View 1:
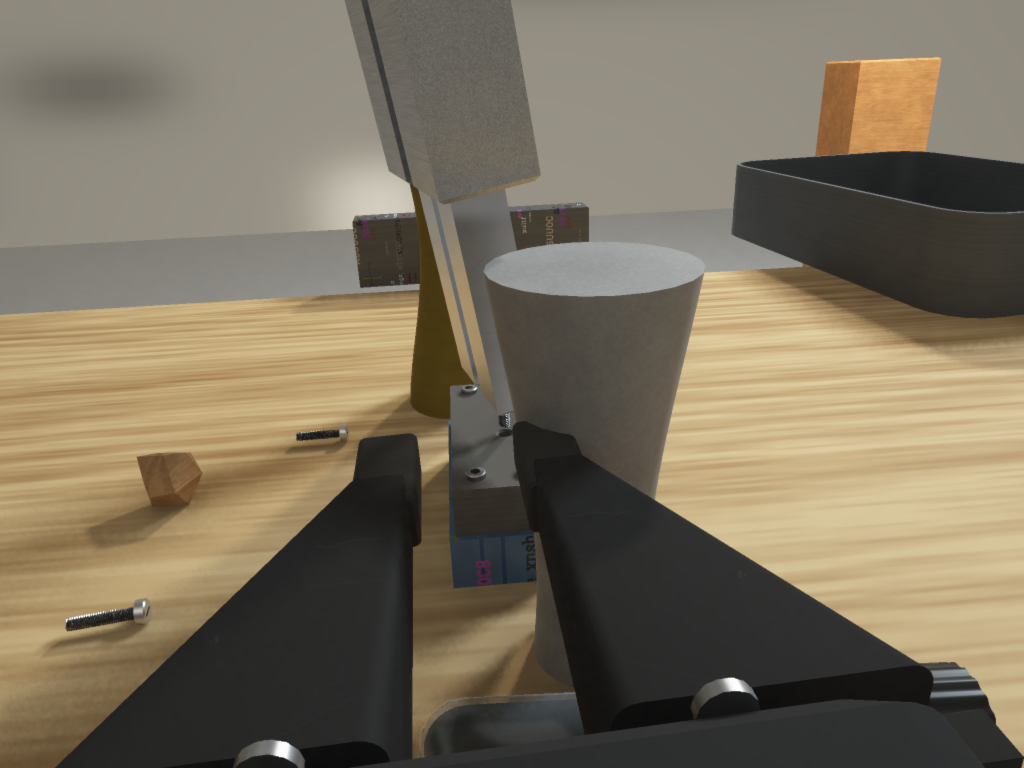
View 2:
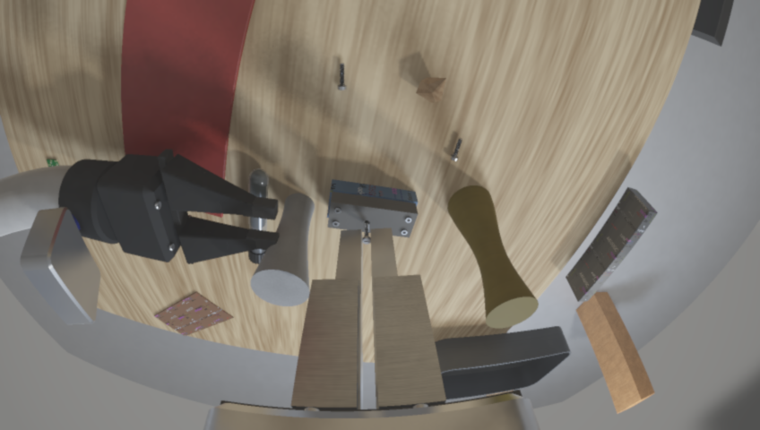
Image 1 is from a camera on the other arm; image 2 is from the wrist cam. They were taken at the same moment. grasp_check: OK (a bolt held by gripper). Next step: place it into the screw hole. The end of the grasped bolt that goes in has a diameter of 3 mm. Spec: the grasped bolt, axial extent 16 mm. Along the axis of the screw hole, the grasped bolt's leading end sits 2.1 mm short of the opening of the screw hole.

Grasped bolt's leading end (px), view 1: (504, 425)
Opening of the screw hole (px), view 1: (504, 432)
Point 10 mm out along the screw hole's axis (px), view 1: (502, 397)
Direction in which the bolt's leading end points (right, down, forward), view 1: [0.04, 0.92, 0.39]
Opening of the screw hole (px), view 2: (366, 222)
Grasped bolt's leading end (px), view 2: (366, 224)
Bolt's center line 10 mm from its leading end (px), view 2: (366, 234)
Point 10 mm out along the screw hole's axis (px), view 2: (366, 232)
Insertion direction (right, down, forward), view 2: [-0.04, -0.63, 0.77]
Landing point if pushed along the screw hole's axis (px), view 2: (366, 222)
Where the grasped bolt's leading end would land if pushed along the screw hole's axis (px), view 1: (504, 432)
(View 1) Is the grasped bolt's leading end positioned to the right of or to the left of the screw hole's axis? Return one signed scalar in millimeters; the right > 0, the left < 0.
0
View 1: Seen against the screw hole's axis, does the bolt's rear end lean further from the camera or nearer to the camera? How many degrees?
0°
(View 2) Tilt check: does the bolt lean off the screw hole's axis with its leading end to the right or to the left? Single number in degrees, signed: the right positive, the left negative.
0
